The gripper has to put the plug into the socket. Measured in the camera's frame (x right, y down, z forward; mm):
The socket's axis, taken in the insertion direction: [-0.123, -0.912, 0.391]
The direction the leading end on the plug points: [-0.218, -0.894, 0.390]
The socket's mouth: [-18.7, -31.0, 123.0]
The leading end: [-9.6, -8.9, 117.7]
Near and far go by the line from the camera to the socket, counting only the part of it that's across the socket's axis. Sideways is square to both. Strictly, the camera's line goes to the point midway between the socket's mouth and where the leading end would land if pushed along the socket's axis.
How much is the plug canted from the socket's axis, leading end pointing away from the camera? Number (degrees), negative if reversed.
1
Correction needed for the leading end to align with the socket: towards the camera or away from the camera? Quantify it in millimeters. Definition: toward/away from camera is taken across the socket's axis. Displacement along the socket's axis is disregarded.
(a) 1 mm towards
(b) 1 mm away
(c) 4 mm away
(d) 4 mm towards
d
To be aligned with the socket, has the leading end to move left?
Yes
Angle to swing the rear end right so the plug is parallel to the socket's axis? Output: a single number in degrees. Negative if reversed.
-5
